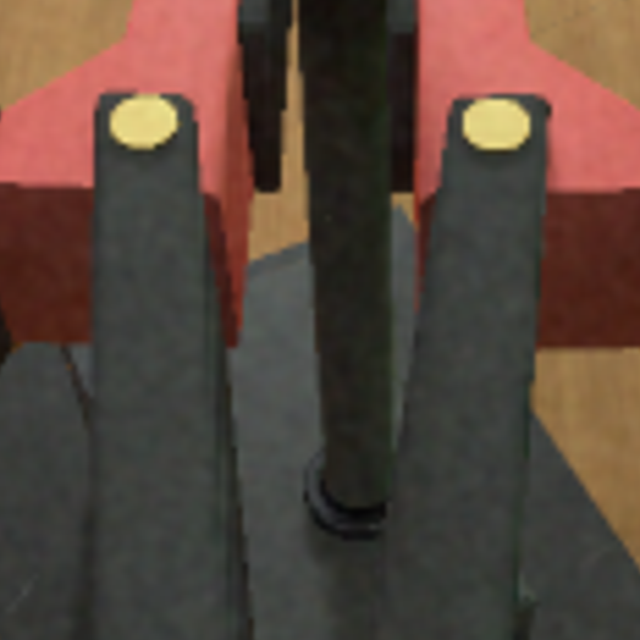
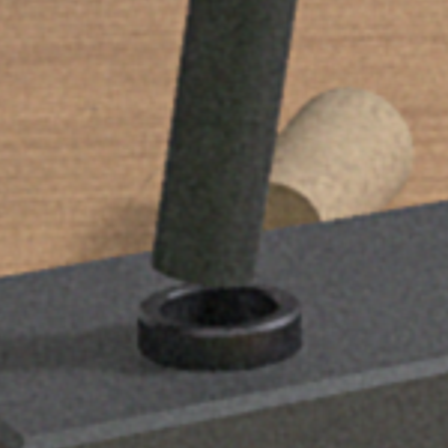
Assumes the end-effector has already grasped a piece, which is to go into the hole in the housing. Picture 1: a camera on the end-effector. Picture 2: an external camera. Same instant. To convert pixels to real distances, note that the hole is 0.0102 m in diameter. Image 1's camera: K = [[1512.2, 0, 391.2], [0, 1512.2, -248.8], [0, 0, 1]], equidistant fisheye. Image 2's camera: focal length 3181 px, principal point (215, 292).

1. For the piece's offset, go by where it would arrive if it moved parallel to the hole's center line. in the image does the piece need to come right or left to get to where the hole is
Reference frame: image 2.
right
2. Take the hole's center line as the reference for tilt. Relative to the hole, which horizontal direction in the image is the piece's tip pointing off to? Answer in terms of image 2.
Left
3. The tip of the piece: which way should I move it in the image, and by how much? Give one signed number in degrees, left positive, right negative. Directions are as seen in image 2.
-10°
